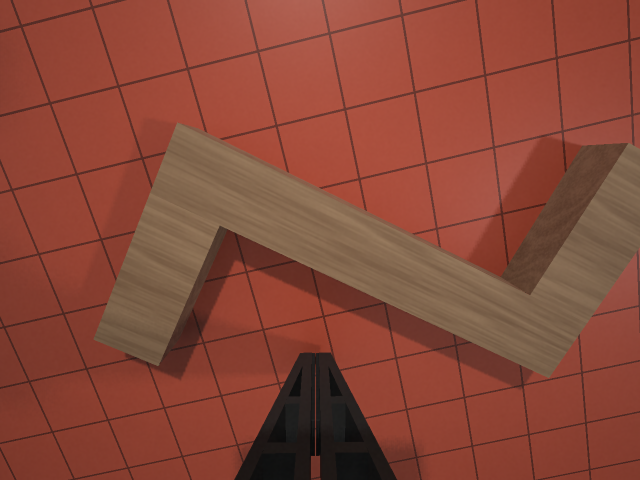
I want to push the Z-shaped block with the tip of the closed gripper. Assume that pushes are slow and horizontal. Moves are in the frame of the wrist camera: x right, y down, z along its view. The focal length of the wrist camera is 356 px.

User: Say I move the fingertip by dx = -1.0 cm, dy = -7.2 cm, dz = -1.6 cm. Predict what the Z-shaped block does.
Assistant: It slides, and turns clockwise by about 20° (seen from above).

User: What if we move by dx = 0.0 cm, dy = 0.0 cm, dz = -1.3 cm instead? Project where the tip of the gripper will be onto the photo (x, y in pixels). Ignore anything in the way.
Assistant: (314, 381)

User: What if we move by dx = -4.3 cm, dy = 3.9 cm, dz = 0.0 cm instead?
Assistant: (196, 474)
